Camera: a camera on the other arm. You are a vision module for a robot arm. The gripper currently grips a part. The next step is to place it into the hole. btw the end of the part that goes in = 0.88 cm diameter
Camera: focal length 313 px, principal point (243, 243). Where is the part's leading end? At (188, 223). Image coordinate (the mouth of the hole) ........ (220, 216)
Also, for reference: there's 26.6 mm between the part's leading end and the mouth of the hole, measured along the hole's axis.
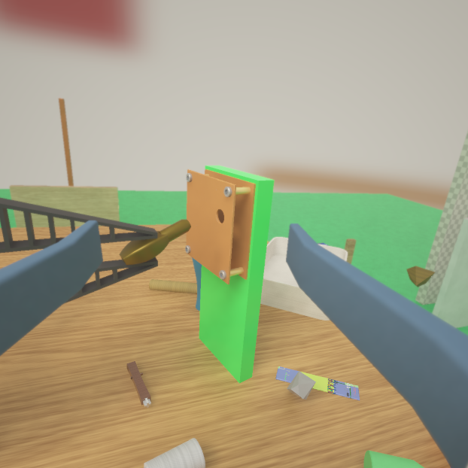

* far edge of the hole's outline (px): (216, 217)
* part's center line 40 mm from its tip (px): (130, 255)
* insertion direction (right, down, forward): [0.80, -0.15, 0.58]
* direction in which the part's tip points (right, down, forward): [0.77, -0.49, 0.42]
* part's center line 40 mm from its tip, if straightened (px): (124, 231)
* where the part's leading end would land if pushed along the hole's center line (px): (223, 219)
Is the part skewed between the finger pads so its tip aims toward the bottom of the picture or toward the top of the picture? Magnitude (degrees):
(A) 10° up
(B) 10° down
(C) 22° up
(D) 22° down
C
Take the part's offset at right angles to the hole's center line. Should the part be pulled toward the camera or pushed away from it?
pushed
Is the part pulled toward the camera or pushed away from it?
pulled
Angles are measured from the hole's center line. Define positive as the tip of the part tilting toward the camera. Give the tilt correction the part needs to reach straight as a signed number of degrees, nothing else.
-7
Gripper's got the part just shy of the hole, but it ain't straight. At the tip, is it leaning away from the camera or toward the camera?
Toward
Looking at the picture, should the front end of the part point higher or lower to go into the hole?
lower
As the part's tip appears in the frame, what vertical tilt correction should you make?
Tip tilted down
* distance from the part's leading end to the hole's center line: 4.2 mm
